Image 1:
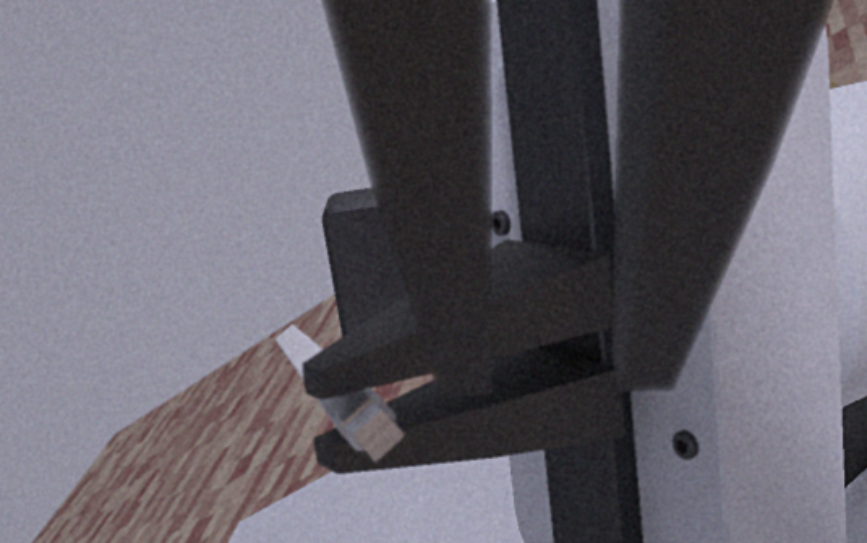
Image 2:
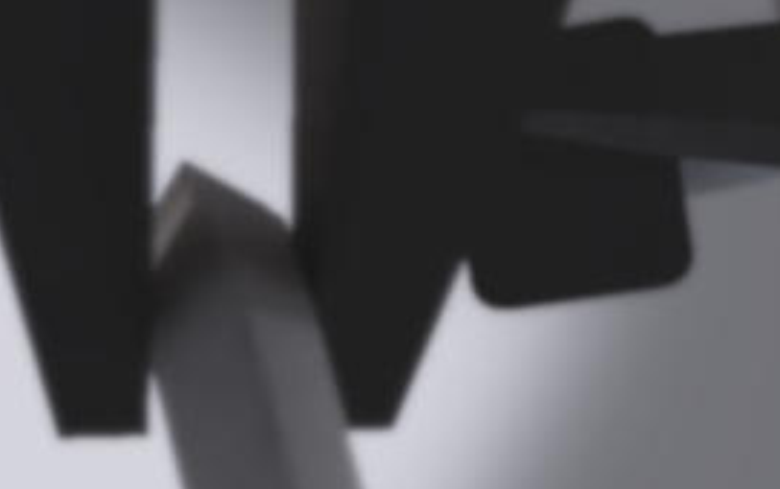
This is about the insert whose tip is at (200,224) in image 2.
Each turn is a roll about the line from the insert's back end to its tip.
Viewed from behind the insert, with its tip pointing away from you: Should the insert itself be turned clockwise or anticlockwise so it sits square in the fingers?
Anticlockwise
